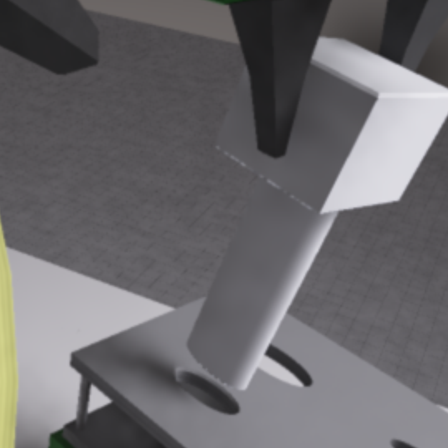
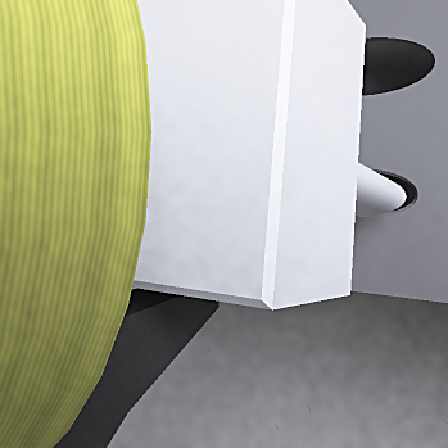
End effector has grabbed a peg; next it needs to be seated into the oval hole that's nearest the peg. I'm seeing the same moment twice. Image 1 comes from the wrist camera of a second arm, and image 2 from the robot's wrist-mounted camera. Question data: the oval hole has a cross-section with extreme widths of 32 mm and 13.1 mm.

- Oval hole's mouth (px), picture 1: (205, 390)
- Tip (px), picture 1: (214, 366)
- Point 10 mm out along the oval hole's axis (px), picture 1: (210, 370)
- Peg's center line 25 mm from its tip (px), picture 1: (238, 315)
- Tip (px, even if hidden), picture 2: (351, 194)
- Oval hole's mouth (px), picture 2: (362, 192)
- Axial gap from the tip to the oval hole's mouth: 12.8 mm
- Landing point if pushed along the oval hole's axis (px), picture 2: (365, 192)
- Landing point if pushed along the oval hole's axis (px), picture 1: (207, 391)
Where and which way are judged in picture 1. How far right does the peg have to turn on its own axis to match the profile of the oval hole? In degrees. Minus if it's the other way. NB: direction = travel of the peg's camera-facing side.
1
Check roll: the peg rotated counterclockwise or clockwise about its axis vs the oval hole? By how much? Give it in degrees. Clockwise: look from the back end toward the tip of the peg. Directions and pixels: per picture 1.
1 degree clockwise
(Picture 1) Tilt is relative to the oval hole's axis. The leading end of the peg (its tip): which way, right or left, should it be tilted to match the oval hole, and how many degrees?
Right, 9°
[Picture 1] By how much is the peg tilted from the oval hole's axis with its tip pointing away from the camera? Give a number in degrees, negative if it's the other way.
-3
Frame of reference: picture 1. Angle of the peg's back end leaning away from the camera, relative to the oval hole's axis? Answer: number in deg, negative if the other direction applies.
3
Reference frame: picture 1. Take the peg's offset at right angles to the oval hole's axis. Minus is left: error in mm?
0.9 mm
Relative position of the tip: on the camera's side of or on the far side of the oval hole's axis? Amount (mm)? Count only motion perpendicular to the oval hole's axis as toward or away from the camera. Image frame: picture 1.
0.6 mm to the camera's side
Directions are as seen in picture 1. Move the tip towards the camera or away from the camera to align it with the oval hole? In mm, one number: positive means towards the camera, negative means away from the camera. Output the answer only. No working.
-0.6
